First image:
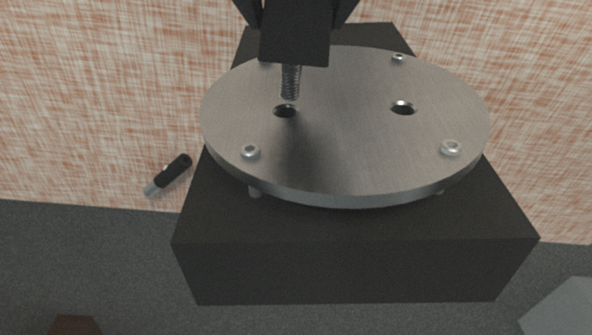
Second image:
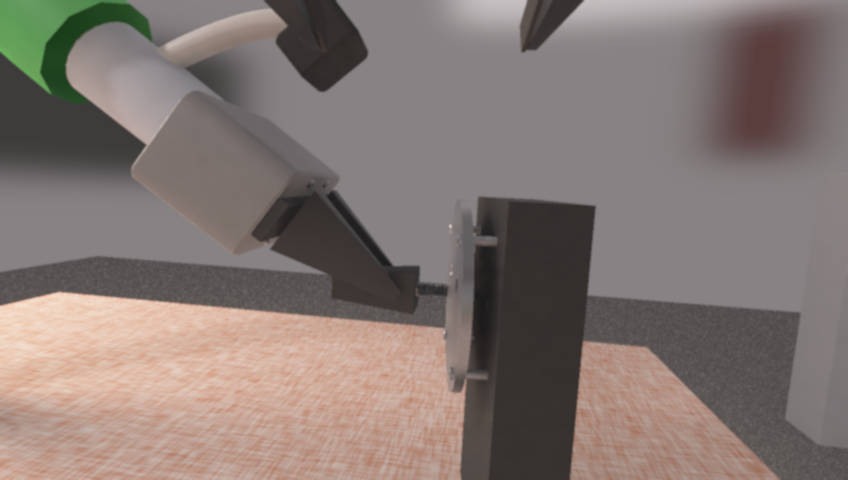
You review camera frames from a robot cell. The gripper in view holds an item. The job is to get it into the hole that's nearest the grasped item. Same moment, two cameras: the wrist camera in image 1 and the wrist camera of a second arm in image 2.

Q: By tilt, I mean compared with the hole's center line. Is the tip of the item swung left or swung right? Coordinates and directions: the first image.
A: It's swung left.

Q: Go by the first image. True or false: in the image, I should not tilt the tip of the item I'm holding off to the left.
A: True

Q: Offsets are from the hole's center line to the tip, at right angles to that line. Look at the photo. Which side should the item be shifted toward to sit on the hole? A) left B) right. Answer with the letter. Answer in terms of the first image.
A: A

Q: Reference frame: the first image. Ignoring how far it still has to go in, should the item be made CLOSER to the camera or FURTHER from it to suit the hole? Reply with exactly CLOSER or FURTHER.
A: CLOSER

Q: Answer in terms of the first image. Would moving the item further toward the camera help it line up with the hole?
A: Yes
